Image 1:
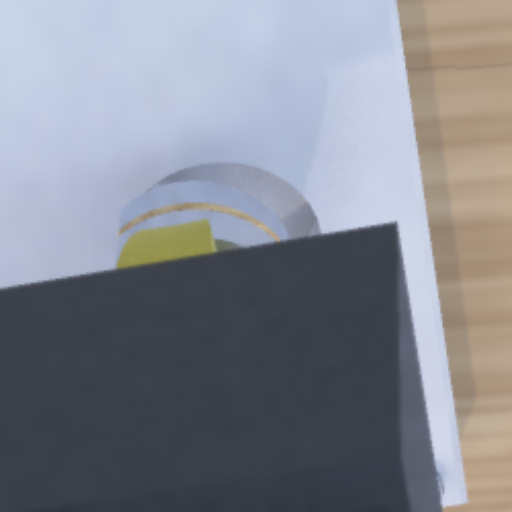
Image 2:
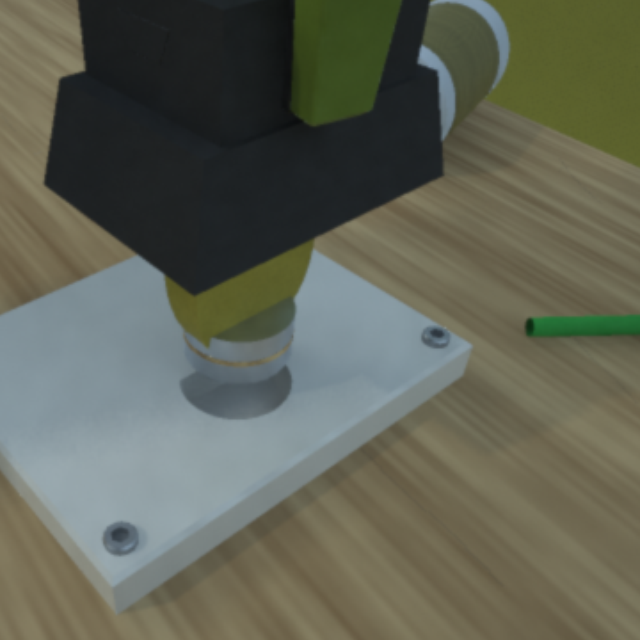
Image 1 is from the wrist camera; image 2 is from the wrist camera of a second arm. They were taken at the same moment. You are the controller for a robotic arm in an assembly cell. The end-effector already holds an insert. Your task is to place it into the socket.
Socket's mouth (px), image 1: (221, 248)
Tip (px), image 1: (195, 260)
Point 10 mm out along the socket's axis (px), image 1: (223, 307)
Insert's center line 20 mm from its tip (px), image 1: (195, 396)
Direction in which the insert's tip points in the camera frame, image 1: [0.00, -0.43, 0.90]
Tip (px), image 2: (236, 350)
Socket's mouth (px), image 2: (235, 379)
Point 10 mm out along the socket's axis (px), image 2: (237, 339)
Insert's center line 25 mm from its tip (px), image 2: (242, 236)
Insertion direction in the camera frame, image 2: [0.01, 0.70, 0.71]
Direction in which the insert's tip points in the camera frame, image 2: [0.00, 0.71, 0.71]
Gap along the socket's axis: 4.5 mm
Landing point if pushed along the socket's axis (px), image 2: (236, 367)
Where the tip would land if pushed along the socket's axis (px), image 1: (195, 235)
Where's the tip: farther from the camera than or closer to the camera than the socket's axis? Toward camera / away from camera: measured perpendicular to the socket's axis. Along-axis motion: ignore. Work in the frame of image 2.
Farther
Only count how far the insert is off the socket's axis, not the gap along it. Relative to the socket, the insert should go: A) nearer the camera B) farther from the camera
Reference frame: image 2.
A
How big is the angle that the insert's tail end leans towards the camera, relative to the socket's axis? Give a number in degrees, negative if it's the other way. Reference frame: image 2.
0
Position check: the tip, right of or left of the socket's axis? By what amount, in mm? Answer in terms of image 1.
2.8 mm left
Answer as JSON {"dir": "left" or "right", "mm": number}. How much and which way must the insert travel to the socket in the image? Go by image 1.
{"dir": "right", "mm": 2.8}
